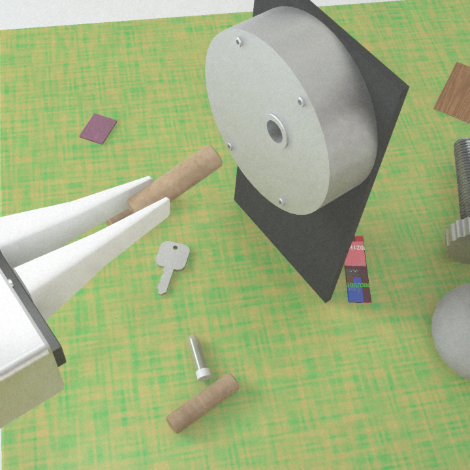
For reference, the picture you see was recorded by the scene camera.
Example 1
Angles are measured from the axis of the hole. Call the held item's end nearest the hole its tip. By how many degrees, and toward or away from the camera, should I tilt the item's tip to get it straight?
10 degrees, away from the camera.
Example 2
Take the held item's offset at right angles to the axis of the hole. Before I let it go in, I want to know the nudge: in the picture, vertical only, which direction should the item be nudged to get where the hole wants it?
Down
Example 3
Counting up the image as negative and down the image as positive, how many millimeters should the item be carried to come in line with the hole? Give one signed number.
+4.3 mm
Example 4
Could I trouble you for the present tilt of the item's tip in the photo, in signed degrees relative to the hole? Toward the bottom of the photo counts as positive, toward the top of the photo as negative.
-7°
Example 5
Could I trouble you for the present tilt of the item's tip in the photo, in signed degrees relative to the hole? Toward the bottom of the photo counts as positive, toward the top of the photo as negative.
-7°
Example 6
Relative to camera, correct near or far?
Far
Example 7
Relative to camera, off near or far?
Near
